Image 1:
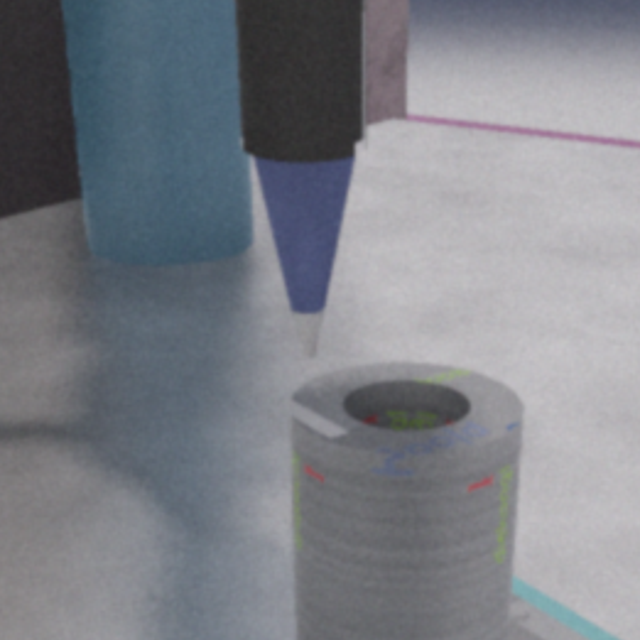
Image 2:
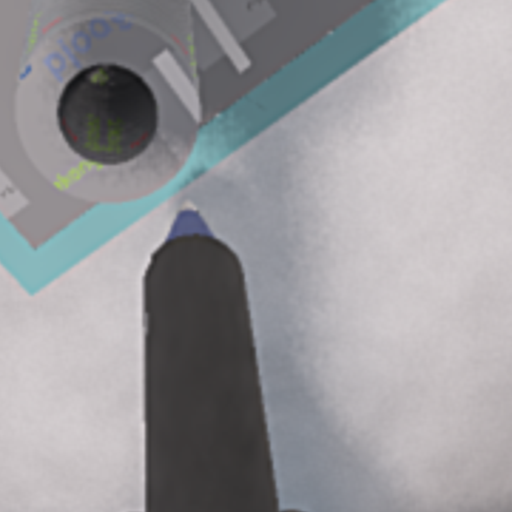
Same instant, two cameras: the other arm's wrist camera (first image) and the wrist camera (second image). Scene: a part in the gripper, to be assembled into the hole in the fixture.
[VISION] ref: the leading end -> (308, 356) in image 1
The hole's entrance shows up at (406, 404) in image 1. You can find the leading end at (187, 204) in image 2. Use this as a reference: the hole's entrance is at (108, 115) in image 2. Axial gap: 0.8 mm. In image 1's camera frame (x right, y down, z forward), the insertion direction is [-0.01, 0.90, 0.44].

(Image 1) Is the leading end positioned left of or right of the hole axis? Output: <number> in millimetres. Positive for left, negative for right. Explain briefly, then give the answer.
Leading end at (308, 356), hole at (406, 404)
Gap along the axis ≈ 0.8 mm
Pushed straight in, it lands at (308, 362)
Its miss has a component of 97.5 px left
Scale that way ≈ 7.57 px/mm
Offset = 97.5 / 7.57 = 12.9 mm
Final answer: 12.9
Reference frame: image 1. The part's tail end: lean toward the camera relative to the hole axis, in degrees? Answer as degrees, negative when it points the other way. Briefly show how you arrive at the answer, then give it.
If it were straight, the part would be seen about 69° from end-on
It's seen about 66° from end-on
Its tail end leans 69 - 66 = 3° toward the camera, so its leading end points away from the camera
Final answer: 3
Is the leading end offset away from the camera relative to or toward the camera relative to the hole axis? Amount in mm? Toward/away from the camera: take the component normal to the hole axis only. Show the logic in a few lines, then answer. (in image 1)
Image 1: leading end at (308, 356), hole at (406, 404)
Image 2: leading end at (187, 204), hole at (108, 115)
Let g be the gap along the axis, d the offset away from image 1's camera, and s the offset to the right in image 1
s ≈ -12.9 mm
In image 1 it looks 6.3 mm out along the axis: 0.92 g + 0.39 d + 0.02 s = 6.3
In image 2 it looks 13.1 mm out along the axis: 0.39 g + 0.92 d + 0.06 s = 13.1
Solving: g = 0.9 mm, d = 14.7 mm
Final answer: away, 14.7 mm
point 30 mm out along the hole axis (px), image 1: (411, 164)
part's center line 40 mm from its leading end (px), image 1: (302, 52)
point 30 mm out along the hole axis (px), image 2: (105, 203)
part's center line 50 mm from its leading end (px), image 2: (199, 353)
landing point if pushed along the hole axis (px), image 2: (186, 202)
